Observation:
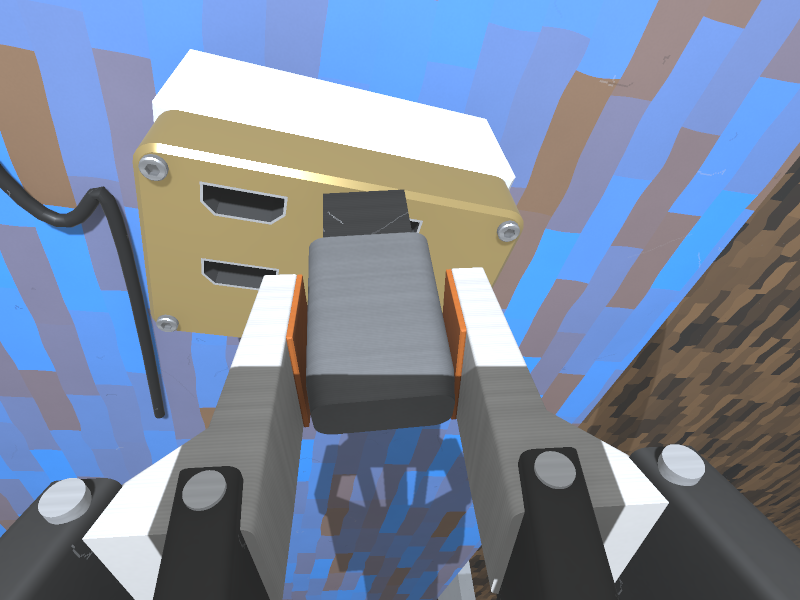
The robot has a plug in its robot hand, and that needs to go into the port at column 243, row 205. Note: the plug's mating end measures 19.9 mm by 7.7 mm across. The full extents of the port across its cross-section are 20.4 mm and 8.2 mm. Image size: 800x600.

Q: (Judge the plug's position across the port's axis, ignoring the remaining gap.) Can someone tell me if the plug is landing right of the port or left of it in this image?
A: It's landing right of it.
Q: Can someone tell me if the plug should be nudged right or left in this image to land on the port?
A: It should be nudged left.
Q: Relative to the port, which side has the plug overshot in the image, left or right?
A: Right
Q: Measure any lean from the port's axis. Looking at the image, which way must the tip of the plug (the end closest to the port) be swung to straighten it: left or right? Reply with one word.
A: right
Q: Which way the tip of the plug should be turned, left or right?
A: It should be turned to the right.
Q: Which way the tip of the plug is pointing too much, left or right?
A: It points too much to the left.
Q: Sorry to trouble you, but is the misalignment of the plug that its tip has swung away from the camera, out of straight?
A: No
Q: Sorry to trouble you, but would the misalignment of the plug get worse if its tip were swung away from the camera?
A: No
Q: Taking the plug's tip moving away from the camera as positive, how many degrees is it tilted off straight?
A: -6°
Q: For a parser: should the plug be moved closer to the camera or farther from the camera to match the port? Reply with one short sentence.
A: It should be moved farther from the camera.
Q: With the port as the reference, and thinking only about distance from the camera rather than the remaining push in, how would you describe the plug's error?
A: Closer to the camera than the target
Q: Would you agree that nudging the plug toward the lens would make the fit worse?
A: Yes
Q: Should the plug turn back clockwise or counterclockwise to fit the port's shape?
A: clockwise
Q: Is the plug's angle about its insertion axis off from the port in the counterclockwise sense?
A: Yes.
